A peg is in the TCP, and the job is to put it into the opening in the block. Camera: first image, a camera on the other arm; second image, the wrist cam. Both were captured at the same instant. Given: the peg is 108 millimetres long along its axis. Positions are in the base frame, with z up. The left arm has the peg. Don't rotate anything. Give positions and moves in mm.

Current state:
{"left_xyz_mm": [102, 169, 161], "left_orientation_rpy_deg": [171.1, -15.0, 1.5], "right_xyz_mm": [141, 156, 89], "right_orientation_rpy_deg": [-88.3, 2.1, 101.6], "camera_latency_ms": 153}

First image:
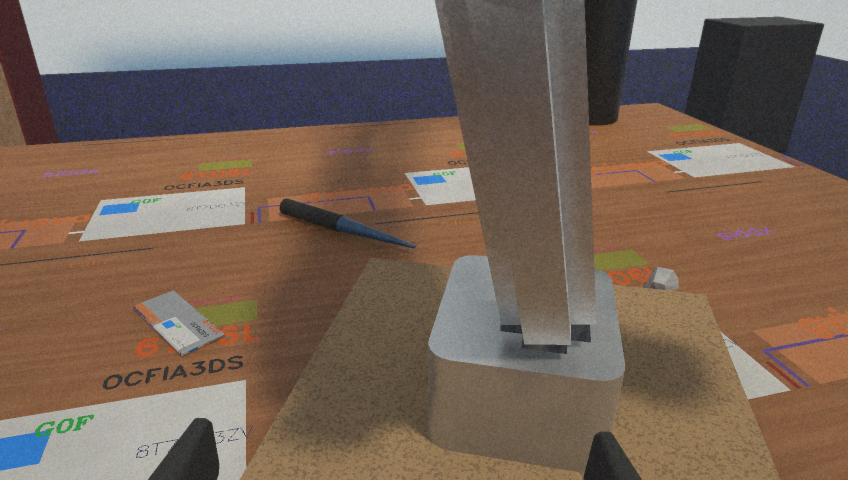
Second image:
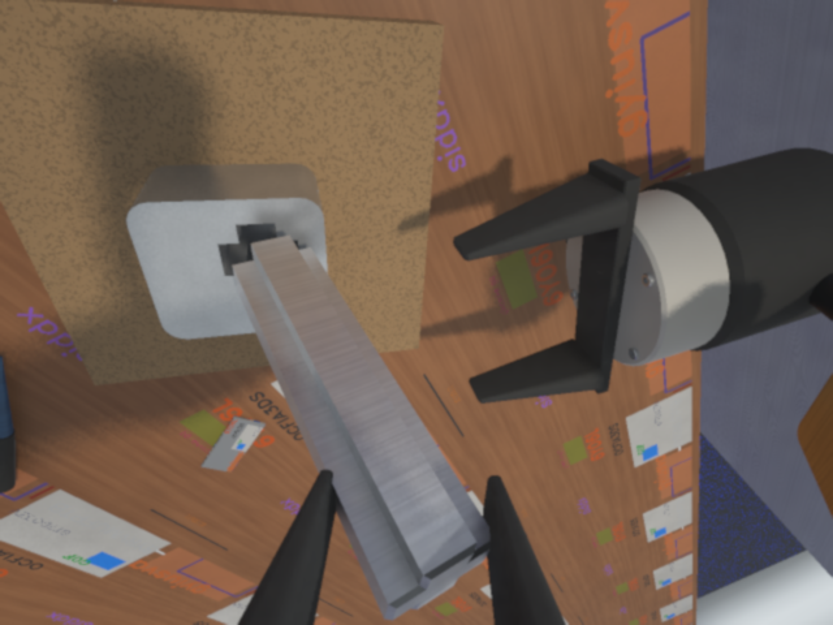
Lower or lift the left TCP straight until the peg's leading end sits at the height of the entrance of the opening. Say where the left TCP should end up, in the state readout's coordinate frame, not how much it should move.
[102, 169, 153]
